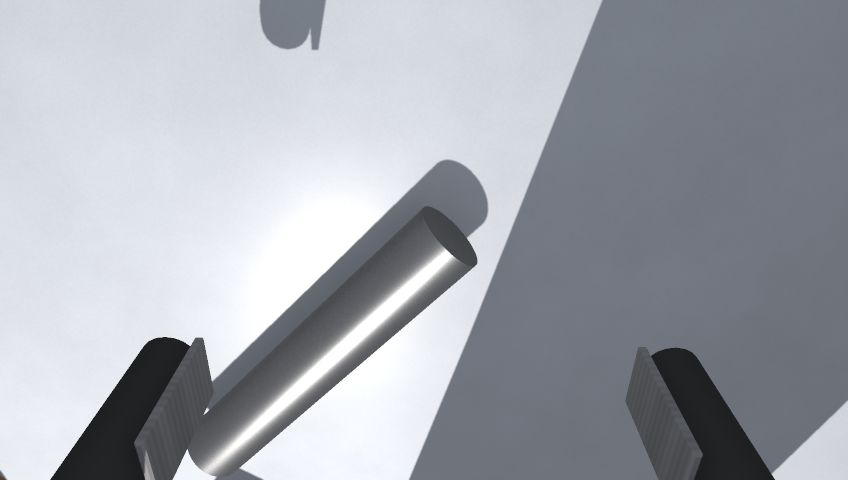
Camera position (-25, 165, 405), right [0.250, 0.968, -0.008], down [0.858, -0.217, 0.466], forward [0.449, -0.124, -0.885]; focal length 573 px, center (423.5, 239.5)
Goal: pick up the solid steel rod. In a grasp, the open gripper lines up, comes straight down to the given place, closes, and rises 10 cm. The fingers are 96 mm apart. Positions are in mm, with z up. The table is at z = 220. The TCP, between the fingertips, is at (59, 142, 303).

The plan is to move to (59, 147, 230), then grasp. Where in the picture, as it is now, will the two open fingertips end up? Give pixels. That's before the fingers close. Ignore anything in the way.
(296, 221) and (579, 227)

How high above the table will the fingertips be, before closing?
10 mm

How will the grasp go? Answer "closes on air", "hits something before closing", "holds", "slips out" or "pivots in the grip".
slips out
